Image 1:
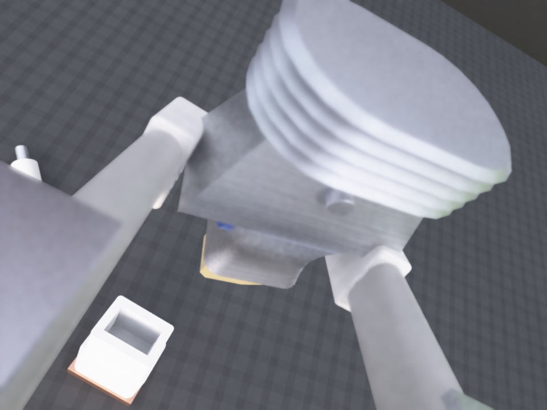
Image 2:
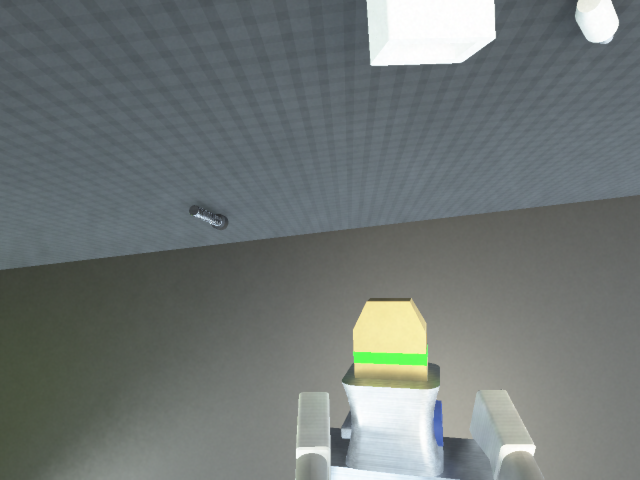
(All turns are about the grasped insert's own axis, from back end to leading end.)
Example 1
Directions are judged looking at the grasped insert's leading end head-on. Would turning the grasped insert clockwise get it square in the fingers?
No
